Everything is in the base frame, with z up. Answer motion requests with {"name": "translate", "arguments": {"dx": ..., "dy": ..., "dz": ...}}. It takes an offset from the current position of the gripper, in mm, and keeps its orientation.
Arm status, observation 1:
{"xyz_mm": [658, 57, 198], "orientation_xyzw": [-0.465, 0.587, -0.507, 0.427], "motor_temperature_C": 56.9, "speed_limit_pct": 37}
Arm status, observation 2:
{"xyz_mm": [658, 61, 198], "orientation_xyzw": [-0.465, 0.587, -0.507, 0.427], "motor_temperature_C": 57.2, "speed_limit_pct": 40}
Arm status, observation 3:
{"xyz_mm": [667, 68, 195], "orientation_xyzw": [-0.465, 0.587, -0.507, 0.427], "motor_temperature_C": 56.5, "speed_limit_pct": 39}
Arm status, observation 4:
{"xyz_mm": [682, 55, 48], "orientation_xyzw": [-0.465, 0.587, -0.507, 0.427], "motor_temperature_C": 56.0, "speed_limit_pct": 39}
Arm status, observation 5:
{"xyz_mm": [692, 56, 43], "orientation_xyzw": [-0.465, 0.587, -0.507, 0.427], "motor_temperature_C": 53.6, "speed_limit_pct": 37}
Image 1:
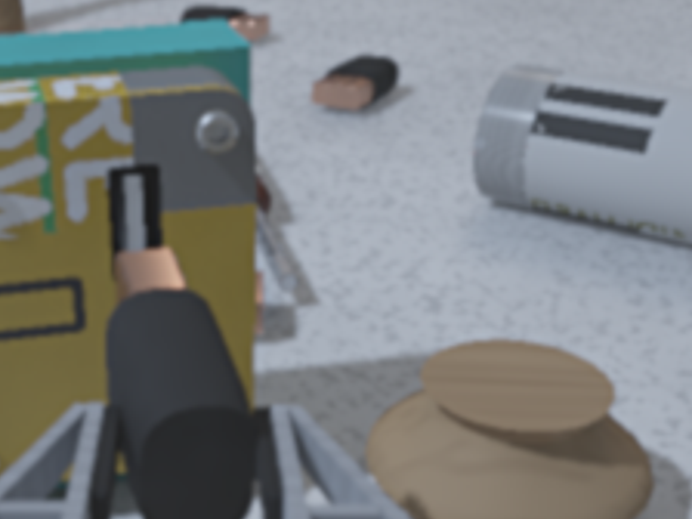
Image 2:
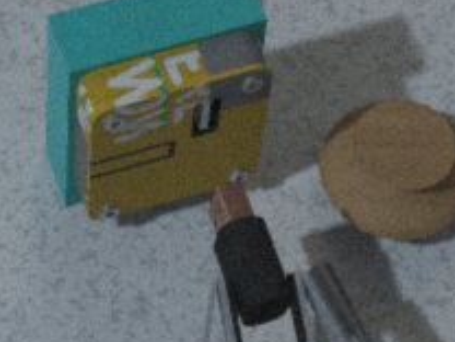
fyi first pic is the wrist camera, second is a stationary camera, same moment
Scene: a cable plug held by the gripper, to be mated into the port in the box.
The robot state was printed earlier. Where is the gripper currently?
[692, 56, 43]
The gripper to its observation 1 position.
{"name": "translate", "arguments": {"dx": -34, "dy": 1, "dz": 155}}
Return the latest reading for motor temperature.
53.6 C
